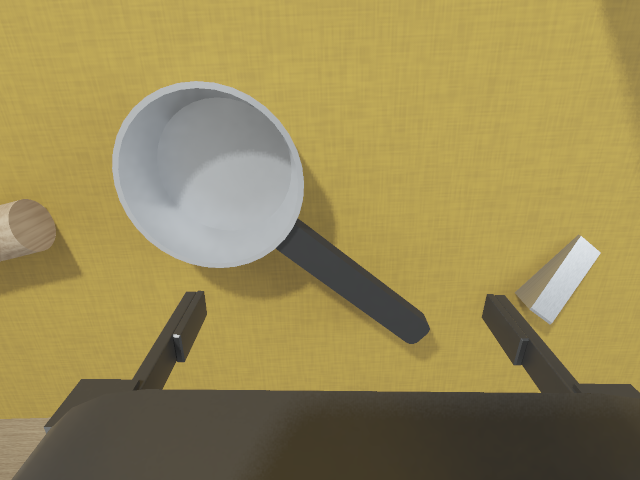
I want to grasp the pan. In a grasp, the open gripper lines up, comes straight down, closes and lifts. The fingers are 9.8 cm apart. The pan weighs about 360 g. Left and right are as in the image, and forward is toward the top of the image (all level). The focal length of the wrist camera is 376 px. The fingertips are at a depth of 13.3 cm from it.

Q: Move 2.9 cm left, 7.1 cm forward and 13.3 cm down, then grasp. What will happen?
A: A finger hits the pan on the way in.

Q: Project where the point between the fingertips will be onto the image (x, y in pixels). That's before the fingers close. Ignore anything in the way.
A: (286, 80)

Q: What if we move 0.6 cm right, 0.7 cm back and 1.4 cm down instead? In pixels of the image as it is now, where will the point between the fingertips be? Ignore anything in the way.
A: (356, 300)

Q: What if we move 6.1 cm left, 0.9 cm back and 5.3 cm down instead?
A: (214, 259)

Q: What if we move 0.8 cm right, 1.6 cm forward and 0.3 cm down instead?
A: (368, 259)

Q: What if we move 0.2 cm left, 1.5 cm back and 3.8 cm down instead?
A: (335, 284)

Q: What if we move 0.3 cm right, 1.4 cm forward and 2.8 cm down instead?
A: (347, 235)

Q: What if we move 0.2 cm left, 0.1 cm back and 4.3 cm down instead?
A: (335, 252)

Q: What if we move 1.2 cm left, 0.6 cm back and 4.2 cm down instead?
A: (313, 263)
